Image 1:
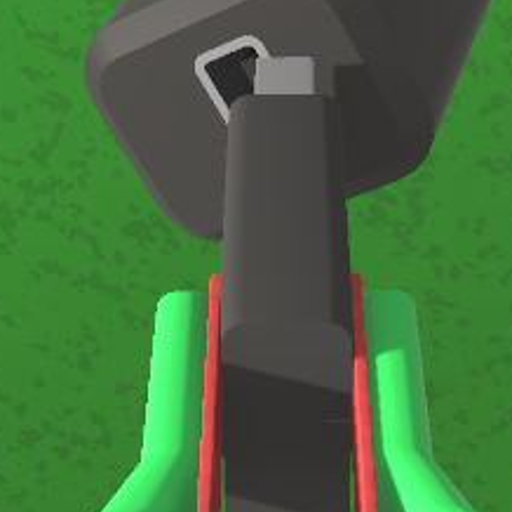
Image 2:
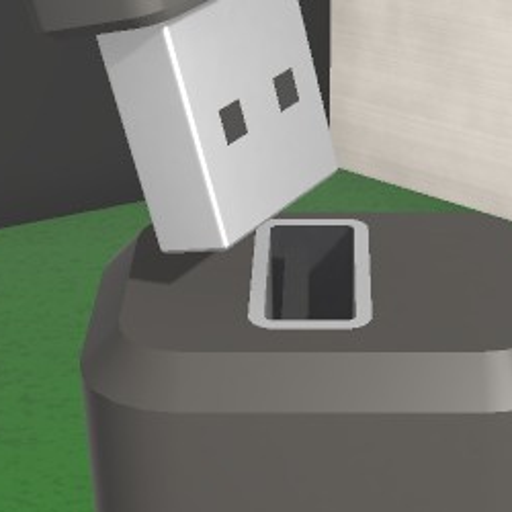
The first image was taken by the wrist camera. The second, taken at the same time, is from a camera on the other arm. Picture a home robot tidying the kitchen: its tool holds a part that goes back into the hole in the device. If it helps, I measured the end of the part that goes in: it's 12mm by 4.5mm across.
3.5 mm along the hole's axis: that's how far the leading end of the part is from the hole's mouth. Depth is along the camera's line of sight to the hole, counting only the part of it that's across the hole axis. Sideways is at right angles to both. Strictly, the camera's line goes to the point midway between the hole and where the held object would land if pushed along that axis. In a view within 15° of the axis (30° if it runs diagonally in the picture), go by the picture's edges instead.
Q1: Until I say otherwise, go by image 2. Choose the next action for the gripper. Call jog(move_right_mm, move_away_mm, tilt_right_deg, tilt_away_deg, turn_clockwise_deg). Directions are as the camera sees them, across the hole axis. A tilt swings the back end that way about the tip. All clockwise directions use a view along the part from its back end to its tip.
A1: jog(3.1, -0.1, 13, -7, -30)
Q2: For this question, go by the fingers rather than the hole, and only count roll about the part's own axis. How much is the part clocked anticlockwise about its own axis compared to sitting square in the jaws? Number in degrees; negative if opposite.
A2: 0
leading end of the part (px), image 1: [284, 123]
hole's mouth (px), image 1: [264, 117]
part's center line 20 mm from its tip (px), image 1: [285, 254]
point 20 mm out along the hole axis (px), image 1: [191, 242]
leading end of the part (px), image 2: [253, 211]
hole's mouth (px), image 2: [311, 270]
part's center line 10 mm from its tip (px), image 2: [203, 27]
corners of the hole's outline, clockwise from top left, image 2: [270, 225], [353, 225], [356, 321], [263, 321]
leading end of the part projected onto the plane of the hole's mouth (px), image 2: [255, 270]
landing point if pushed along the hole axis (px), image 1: [295, 104]
